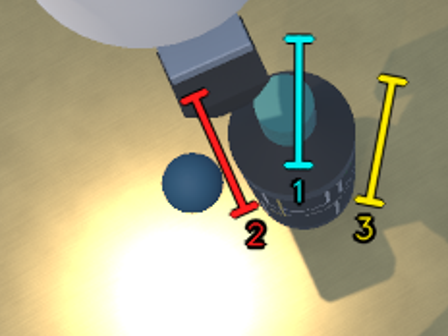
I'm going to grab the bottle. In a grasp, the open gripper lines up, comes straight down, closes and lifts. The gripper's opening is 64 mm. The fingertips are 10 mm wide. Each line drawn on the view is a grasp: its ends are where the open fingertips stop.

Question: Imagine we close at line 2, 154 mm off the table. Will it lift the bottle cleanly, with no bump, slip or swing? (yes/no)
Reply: no
